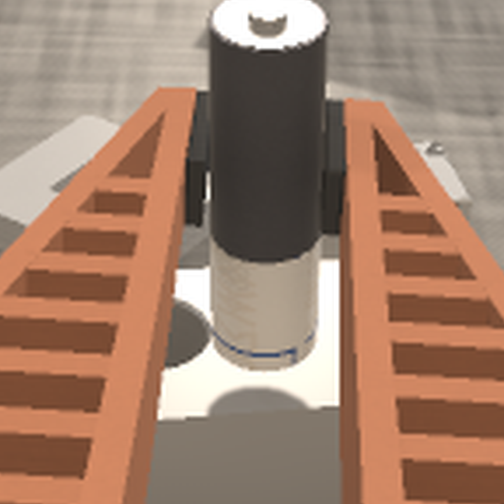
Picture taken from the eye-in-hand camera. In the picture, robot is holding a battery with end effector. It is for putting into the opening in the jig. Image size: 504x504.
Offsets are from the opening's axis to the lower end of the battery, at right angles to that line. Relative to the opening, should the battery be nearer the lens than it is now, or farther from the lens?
Farther
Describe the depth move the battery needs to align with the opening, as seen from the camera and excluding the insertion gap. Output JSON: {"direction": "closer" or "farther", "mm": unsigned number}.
{"direction": "farther", "mm": 7.9}
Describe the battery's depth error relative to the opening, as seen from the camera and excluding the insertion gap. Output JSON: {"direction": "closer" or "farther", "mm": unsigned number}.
{"direction": "closer", "mm": 7.9}
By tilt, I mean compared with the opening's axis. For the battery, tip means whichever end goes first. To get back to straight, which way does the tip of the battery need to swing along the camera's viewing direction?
Toward the camera
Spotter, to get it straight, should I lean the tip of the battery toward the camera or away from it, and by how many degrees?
Toward the camera, 4.3°
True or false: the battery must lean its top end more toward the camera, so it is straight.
False
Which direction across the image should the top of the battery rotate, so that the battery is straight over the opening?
Right
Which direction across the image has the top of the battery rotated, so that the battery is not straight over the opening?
Left
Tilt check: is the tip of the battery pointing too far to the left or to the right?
right
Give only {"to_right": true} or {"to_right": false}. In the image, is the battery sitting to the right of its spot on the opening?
{"to_right": true}
